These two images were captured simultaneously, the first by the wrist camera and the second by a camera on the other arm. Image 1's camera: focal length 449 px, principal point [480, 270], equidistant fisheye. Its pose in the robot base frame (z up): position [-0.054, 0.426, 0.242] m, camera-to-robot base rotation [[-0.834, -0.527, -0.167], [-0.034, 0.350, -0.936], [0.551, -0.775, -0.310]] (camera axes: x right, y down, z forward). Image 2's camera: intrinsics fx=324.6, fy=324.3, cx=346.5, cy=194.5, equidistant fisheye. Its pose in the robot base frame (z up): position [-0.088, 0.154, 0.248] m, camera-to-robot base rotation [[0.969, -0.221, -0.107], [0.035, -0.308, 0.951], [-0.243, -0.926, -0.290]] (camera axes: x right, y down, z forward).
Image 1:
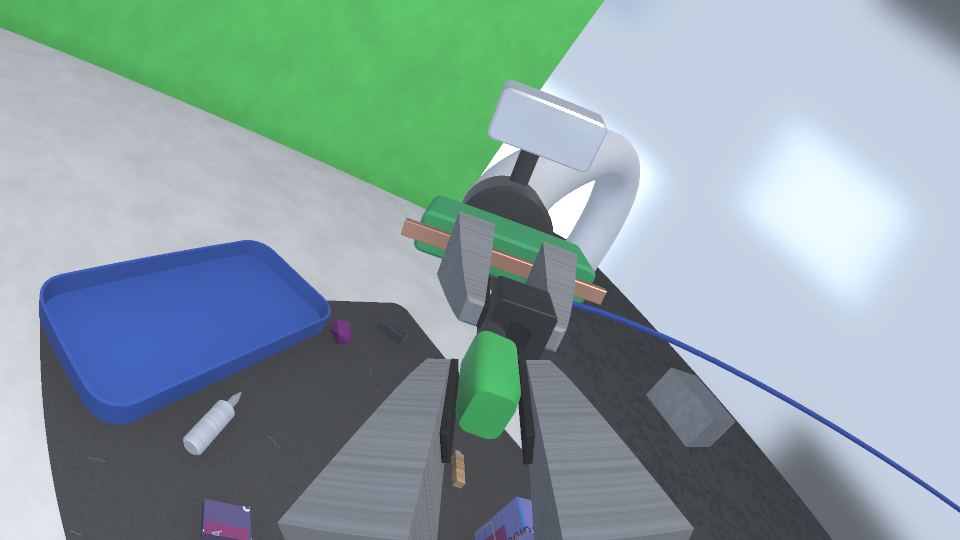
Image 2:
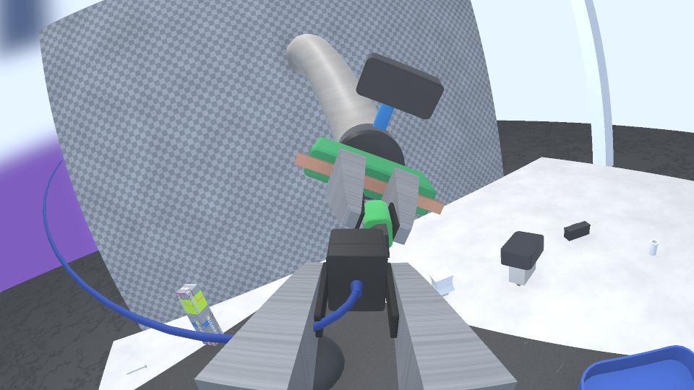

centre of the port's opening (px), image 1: [515, 339]
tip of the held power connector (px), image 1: [488, 337]
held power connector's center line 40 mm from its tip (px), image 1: [487, 406]
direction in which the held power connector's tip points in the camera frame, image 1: [0.02, -0.33, 0.94]
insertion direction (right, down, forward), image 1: [0.02, -0.33, 0.94]
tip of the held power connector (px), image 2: [380, 247]
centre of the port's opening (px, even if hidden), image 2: [357, 255]
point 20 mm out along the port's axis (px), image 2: [357, 235]
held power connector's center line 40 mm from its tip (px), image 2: [375, 214]
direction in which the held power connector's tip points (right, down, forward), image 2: [-0.03, 0.33, -0.94]
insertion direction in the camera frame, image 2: [-0.03, 0.33, -0.94]
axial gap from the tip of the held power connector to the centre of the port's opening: 6.3 mm
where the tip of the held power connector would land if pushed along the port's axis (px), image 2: [380, 253]
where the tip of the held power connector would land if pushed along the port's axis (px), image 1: [488, 329]
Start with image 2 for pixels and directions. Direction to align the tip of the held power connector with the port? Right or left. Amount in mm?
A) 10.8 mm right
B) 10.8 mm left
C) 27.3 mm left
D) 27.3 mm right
B
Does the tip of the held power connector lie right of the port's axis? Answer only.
yes
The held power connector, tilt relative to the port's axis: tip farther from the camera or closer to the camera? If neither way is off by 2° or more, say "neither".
neither
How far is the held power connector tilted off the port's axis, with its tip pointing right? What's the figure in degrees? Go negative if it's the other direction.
0
